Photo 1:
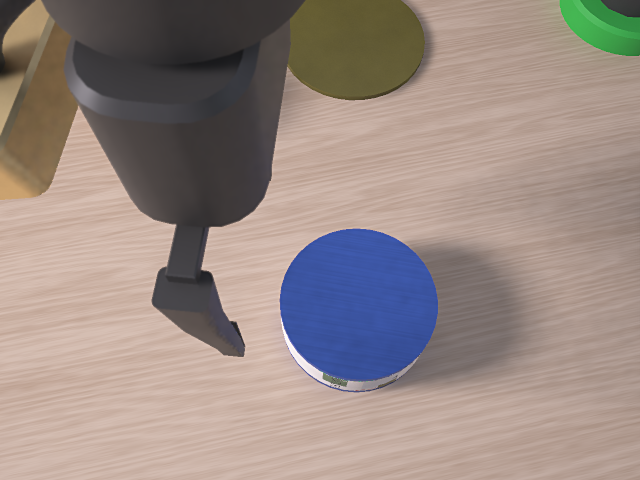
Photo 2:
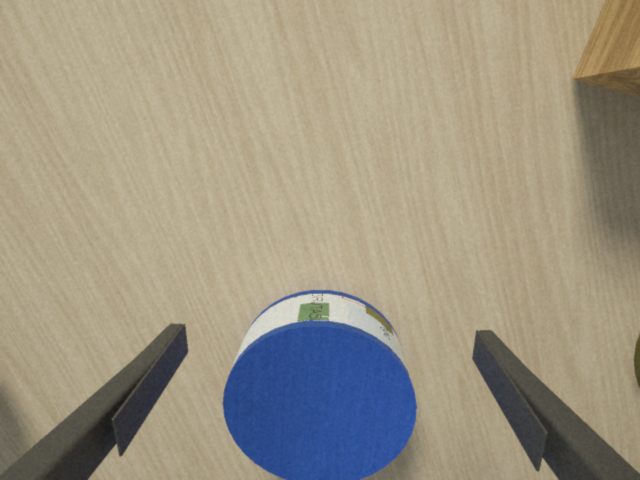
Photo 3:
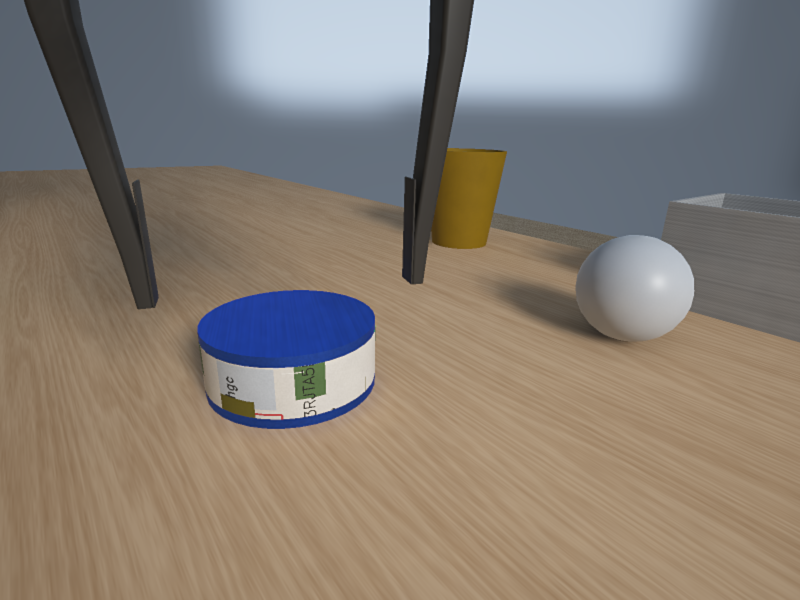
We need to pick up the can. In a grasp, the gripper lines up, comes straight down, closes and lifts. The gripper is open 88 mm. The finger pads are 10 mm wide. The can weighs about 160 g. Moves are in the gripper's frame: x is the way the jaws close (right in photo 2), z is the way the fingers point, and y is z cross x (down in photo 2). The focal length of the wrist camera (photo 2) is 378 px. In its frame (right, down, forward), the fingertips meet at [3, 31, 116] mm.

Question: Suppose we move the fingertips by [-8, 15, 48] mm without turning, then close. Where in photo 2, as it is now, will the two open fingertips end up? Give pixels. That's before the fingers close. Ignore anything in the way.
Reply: [212, 307] and [412, 311]

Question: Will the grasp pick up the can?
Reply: No

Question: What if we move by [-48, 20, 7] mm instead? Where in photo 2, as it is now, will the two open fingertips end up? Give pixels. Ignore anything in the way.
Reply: [63, 375] and [315, 382]

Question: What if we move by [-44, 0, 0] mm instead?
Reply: [50, 334] and [329, 340]
